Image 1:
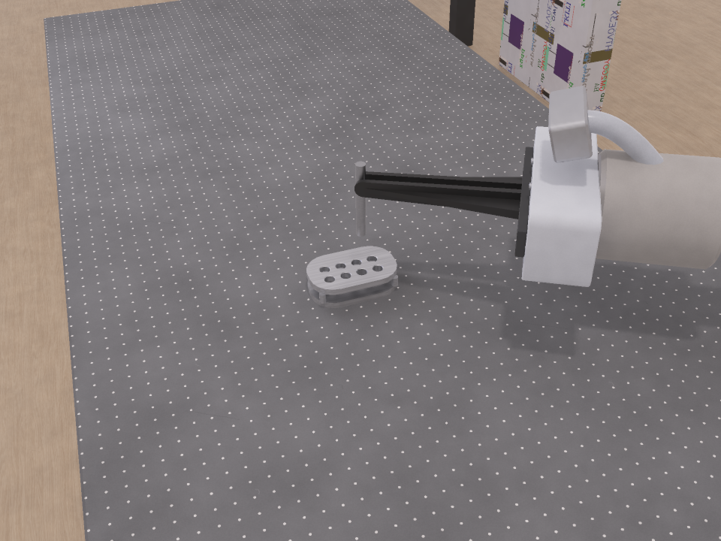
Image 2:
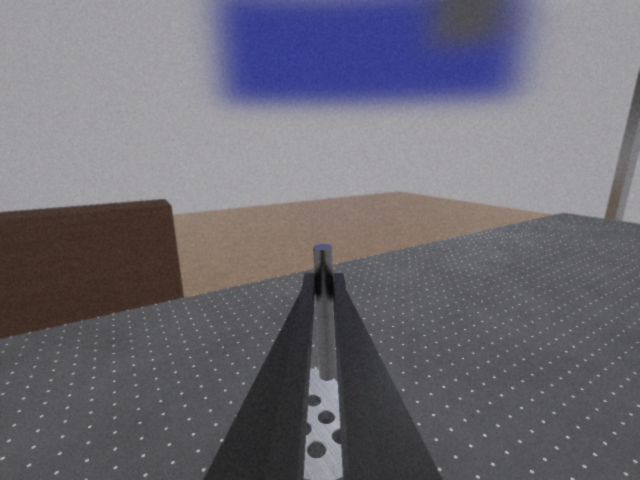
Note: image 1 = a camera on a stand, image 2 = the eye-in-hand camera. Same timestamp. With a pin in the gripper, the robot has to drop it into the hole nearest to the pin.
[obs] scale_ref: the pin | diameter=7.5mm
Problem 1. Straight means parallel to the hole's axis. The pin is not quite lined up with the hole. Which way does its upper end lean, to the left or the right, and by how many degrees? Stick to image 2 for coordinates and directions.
To the left, 2°

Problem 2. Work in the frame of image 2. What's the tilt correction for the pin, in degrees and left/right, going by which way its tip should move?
2° left

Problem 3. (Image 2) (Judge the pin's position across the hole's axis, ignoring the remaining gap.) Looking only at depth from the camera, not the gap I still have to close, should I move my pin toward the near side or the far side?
Toward the far side.

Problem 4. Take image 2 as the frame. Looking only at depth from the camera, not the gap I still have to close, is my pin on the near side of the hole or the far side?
It's on the near side.

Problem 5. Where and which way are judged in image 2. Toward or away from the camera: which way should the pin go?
Away from the camera
